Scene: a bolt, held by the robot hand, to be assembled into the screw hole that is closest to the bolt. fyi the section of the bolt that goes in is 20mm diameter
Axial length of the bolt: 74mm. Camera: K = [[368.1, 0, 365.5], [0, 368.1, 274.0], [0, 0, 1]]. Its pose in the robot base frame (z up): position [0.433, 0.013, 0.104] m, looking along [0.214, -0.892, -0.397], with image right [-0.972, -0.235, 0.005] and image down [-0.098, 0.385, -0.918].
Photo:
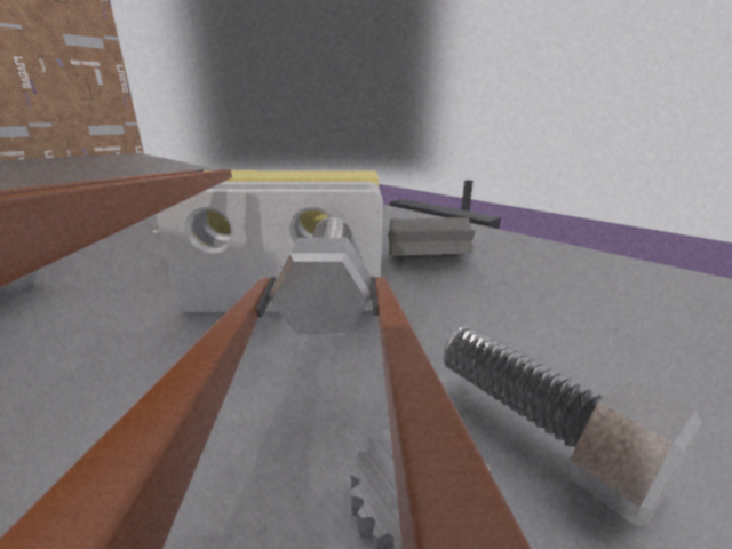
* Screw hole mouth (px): (313, 230)
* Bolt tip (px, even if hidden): (333, 234)
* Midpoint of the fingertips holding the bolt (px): (323, 281)
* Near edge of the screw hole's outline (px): (318, 211)
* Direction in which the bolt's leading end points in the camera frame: [-0.02, -0.39, 0.92]
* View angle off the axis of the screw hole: 17.8°
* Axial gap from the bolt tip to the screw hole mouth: 0.0002 m
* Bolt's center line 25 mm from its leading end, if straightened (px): (330, 251)
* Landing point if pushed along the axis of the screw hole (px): (333, 234)
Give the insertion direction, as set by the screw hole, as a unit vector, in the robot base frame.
[0.26, -0.97, 0.00]
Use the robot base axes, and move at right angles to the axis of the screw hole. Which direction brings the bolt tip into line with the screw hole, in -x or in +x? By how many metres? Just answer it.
+x, 0.0098 m
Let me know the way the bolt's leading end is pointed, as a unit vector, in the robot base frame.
[0.26, -0.97, -0.01]
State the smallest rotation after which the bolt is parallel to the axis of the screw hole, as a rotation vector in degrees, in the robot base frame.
[0, 0, 0]
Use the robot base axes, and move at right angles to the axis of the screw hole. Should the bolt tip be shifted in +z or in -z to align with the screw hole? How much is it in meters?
+z, 0.0024 m
